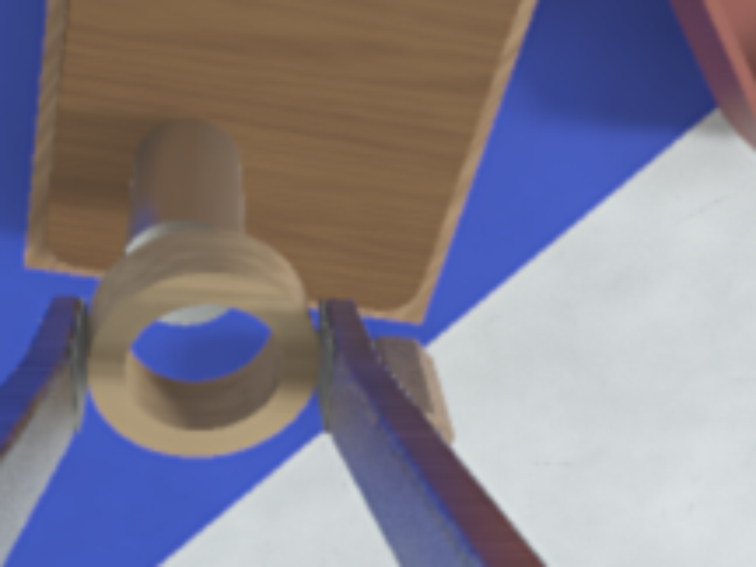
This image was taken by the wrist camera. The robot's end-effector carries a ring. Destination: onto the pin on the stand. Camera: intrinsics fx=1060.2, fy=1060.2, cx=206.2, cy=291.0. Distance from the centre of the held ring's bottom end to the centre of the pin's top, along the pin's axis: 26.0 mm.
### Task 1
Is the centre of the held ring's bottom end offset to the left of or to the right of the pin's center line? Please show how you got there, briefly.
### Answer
Leading end at x=198, y=322, pin at x=183, y=274
Gap along the axis ≈ 26.0 mm
Pushed straight on, it lands at x=199, y=243
Its miss has a component of 14.7 px to the right
Scale that way ≈ 5.11 px/mm
Offset = 14.7 / 5.11 = 2.9 mm
Answer: right
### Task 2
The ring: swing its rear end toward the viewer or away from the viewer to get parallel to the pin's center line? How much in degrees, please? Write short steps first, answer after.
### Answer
Leading end at x=198, y=322
10 mm back along its center line: x=203, y=357
If it were straight, that would be at x=197, y=357
The difference has a component of 0.1 px away from the viewer
At about 4.77 px/mm, that's 0.1 / 4.77 = 0.0 mm
Its rear end leans asin(0.0 / 10) = 0° that way
Answer: 0°
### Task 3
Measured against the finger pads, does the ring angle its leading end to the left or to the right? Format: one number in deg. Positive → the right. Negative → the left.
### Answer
-5
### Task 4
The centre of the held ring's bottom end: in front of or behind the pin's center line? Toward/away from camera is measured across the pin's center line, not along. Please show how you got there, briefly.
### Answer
Leading end at x=198, y=322, pin at x=183, y=274
Gap along the axis ≈ 26.0 mm
Pushed straight on, it lands at x=199, y=243
Its miss has a component of 30.8 px toward the viewer
Scale that way ≈ 4.31 px/mm
Offset = 30.8 / 4.31 = 7.1 mm
Answer: in front
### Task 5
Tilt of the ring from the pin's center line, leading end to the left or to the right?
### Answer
left
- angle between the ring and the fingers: 9°
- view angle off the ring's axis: 36°
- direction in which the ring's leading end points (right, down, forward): [-0.08, -0.56, 0.82]
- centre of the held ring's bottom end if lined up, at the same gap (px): x=181, y=354
